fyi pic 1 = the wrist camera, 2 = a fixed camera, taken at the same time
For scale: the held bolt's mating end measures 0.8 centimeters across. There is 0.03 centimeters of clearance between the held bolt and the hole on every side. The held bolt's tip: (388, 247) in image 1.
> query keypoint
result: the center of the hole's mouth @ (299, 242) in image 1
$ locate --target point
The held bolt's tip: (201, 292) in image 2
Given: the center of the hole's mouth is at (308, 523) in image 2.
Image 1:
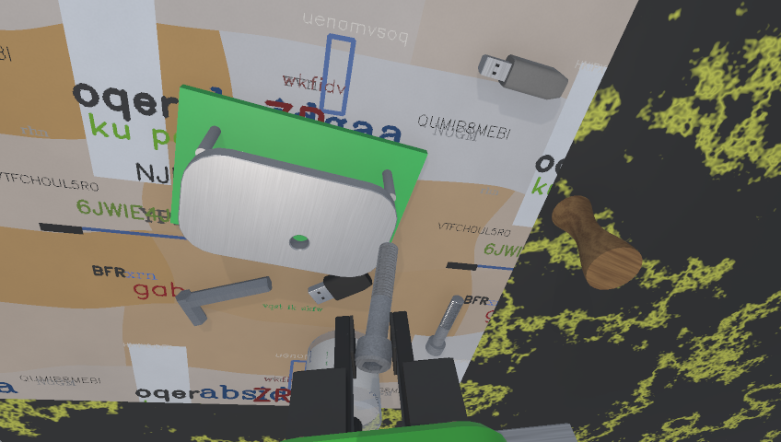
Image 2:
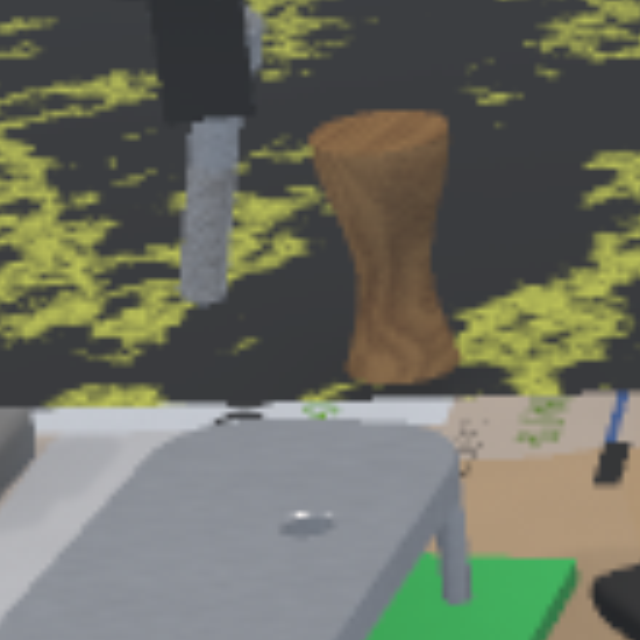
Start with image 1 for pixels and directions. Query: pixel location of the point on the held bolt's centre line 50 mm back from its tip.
(372, 365)
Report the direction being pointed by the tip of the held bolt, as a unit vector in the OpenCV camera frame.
[0.09, -0.71, 0.69]
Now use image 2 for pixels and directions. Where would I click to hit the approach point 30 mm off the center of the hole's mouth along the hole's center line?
(286, 344)
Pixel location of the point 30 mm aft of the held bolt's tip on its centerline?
(215, 131)
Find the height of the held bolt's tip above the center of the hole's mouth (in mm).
25.3 mm
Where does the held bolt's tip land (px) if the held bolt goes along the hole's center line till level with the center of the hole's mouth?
(220, 434)
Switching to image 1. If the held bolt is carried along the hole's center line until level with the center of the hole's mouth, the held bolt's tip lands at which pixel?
(384, 212)
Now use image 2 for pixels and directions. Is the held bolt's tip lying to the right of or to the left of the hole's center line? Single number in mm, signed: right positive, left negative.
-12.2
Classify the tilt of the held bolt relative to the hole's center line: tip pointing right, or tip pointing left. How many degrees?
Left, 11°
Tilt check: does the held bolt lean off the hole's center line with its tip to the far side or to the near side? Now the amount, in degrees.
Far side, 12°
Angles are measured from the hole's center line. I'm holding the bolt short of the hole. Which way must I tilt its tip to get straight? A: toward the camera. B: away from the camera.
A
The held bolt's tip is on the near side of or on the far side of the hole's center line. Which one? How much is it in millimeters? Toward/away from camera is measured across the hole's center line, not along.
Far side, 41.0 mm
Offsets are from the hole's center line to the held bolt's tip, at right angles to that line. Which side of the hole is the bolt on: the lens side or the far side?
the far side
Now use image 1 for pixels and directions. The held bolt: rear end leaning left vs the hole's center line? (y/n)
Yes
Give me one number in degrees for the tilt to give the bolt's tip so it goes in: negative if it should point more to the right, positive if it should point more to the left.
+10°
